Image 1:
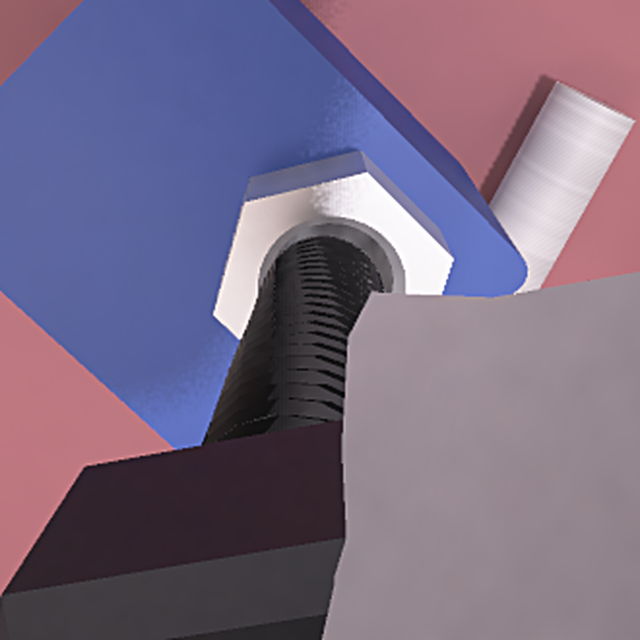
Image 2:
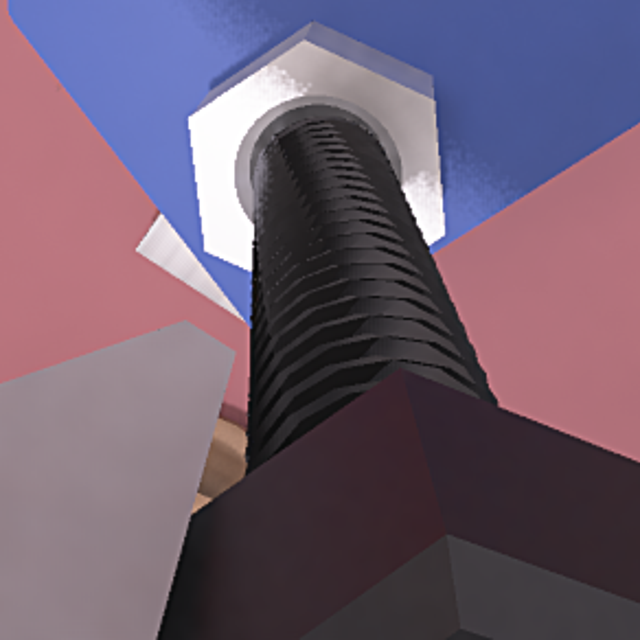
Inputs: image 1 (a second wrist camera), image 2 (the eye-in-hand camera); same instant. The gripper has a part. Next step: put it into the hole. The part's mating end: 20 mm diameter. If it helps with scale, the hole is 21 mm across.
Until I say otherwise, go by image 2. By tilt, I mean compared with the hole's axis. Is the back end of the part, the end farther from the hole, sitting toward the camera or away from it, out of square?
Toward the camera
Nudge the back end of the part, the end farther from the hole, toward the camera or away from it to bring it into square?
Away from it
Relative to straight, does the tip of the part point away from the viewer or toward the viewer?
away
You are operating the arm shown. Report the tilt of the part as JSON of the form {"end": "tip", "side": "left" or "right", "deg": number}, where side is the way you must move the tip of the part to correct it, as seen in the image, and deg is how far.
{"end": "tip", "side": "right", "deg": 8}
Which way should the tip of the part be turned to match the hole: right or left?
Right
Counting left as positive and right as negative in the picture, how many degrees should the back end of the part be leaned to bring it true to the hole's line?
8°
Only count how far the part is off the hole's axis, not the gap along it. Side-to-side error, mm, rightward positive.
0.9 mm
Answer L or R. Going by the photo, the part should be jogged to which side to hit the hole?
L
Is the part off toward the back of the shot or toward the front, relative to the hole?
Toward the front
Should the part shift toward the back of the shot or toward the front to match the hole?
Toward the back
